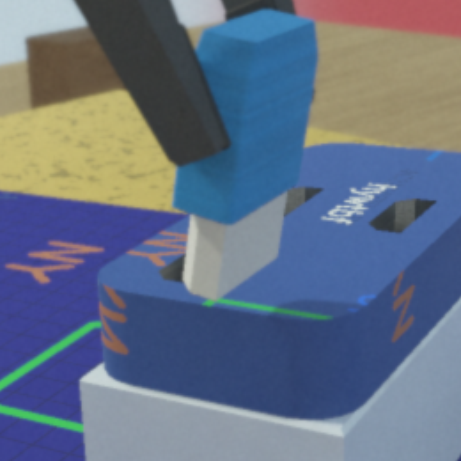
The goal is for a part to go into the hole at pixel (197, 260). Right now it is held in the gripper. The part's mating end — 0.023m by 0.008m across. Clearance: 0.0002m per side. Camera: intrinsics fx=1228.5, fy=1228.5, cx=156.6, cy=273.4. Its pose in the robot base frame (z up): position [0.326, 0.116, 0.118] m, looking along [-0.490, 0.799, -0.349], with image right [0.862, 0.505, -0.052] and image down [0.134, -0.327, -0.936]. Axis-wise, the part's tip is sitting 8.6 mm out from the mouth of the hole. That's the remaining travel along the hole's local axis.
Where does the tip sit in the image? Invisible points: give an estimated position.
(226, 272)
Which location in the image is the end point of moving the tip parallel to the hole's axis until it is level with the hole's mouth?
(228, 319)
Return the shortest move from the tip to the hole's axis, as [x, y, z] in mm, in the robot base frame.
[-19.1, 23.9, 0.0]
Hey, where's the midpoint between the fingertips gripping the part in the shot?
(250, 133)
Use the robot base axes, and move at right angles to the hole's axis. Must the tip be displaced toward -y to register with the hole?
No
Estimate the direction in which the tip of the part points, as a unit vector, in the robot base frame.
[-0.17, -0.01, -0.99]
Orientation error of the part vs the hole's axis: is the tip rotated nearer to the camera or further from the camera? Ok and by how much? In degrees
Further, 4.1 deg
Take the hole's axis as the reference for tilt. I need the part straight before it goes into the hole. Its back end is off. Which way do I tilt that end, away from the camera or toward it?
Away from the camera.
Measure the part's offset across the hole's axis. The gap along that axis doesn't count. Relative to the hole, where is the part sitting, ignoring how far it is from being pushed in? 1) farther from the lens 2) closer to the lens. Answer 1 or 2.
2
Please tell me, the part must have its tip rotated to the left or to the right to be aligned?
To the right.
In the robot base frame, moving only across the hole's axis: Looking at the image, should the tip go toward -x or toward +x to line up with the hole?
-x
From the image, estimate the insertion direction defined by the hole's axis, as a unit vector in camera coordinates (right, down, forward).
[0.05, 0.94, 0.35]
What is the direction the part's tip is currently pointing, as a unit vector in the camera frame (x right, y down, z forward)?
[-0.10, 0.90, 0.42]
